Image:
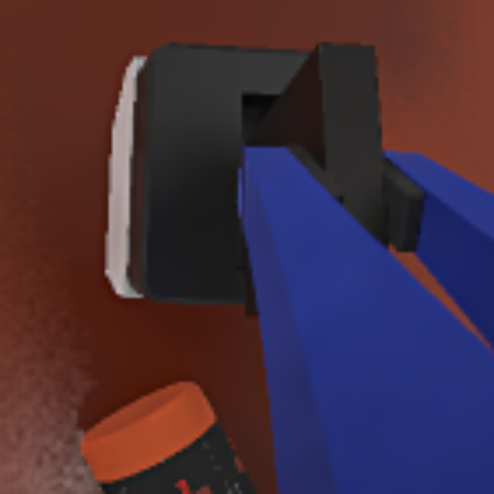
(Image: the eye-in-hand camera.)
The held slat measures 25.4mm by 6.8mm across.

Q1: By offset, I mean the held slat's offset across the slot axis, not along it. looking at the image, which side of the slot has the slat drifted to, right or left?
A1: left

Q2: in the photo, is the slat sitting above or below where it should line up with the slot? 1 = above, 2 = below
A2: 2

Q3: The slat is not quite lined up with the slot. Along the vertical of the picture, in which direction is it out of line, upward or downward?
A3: Downward

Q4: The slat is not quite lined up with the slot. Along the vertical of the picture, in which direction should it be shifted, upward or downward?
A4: Upward

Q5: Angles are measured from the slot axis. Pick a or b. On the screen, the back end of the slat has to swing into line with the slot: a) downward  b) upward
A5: a
